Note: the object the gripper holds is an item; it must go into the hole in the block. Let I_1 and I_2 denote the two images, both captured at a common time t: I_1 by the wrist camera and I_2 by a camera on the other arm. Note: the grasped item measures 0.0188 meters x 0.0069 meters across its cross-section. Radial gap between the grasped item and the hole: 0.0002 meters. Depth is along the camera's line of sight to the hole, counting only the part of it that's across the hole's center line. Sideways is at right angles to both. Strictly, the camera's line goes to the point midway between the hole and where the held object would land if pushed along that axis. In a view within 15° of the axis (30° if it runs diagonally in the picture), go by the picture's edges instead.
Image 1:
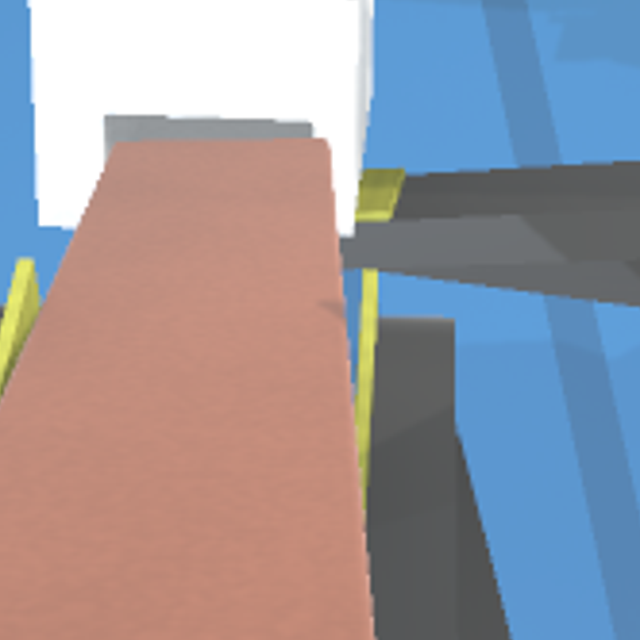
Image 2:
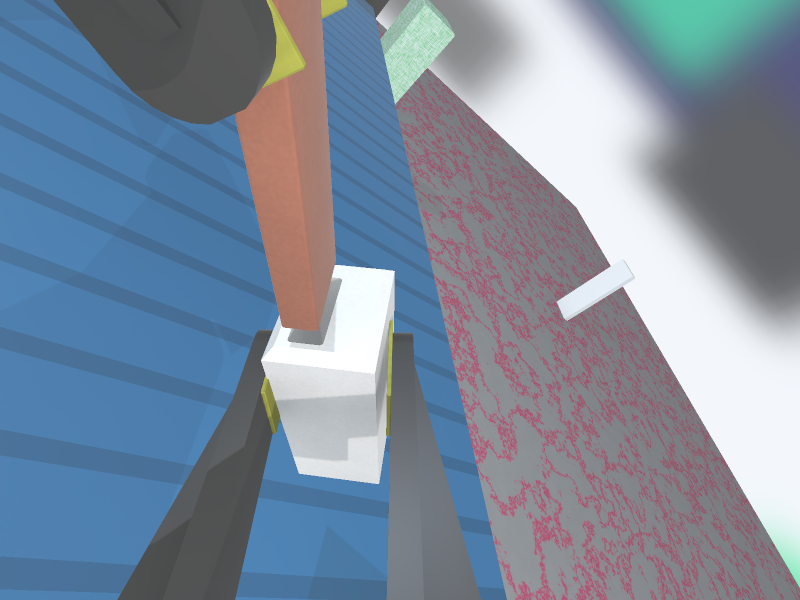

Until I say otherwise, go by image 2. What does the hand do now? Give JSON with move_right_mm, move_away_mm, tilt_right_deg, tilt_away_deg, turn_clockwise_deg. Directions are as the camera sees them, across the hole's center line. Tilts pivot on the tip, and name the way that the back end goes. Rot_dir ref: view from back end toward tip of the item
{"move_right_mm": 0.6, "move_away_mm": 2.1, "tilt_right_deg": -2, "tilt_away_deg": 5, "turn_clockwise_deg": 2}
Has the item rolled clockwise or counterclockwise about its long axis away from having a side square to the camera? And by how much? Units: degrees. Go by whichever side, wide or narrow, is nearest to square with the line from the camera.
17.7 degrees clockwise
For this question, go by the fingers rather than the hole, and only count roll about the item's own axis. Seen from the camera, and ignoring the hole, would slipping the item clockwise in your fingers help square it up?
Yes
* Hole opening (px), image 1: x=208, y=155
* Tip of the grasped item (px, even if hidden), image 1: x=223, y=176
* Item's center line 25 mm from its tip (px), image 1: x=211, y=254
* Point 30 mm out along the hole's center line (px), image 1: x=161, y=264
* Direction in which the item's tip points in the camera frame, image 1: [-0.12, -0.28, 0.95]
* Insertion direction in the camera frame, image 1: [-0.04, -0.33, 0.94]
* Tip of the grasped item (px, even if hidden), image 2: x=310, y=292
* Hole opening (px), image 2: x=316, y=308
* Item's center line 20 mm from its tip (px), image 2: x=300, y=214
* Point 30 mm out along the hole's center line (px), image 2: x=296, y=186
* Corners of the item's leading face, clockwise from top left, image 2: x=305, y=257, x=334, y=261, x=316, y=330, x=284, y=327
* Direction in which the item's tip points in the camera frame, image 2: [-0.07, 0.62, 0.78]
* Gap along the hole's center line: 7.1 mm
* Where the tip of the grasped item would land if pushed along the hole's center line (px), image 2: x=314, y=315
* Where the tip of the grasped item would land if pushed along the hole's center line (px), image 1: x=232, y=154
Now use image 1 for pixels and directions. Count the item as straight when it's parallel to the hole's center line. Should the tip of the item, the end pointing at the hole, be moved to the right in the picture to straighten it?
Yes
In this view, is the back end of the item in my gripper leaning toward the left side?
No
